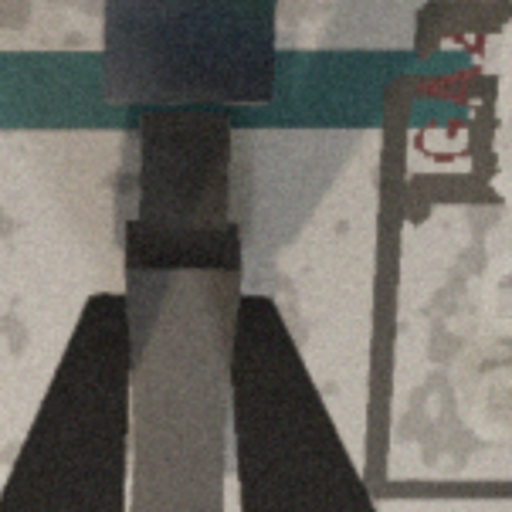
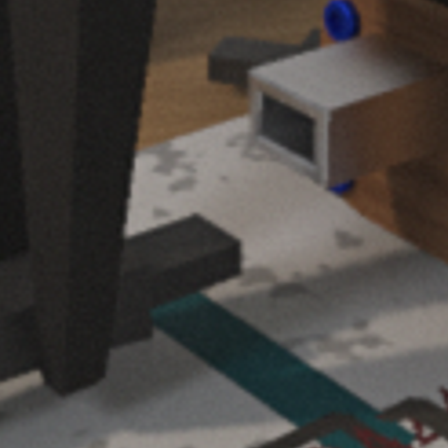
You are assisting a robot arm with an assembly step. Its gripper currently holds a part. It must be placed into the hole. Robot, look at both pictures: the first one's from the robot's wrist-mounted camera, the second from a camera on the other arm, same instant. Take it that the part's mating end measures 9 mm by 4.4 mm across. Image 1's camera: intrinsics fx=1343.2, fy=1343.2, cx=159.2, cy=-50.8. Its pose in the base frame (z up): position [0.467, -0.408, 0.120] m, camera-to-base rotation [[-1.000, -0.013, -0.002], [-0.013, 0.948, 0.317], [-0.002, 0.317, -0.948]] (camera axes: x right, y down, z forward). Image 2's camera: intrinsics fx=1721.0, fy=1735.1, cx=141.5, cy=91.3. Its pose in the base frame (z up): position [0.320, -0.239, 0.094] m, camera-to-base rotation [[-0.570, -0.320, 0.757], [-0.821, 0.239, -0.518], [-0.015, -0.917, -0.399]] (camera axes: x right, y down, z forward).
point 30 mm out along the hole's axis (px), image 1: (181, 363)
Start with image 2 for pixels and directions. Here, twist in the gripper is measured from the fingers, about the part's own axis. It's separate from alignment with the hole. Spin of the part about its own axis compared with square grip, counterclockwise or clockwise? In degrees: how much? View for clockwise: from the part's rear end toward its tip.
0°
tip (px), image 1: (185, 121)
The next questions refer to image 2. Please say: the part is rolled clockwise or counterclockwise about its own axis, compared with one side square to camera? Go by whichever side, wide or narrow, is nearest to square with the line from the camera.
clockwise
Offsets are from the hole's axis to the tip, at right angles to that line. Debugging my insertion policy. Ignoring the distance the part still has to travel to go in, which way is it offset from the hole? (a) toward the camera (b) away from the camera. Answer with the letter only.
b
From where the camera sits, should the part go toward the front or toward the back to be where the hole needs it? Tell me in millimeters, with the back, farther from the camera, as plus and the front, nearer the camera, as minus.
-6 mm
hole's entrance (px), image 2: (285, 129)
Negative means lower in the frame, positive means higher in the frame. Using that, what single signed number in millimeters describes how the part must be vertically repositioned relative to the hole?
+10 mm
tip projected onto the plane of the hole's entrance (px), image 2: (284, 220)
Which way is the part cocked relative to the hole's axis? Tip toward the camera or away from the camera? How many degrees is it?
0°
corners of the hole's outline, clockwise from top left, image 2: (258, 93), (313, 121), (312, 166), (257, 136)
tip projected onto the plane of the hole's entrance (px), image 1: (187, 31)
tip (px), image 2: (220, 243)
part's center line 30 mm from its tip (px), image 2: (2, 321)
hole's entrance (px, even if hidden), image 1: (187, 81)
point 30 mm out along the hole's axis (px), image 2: (72, 197)
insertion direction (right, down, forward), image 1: [0.01, -0.95, -0.32]
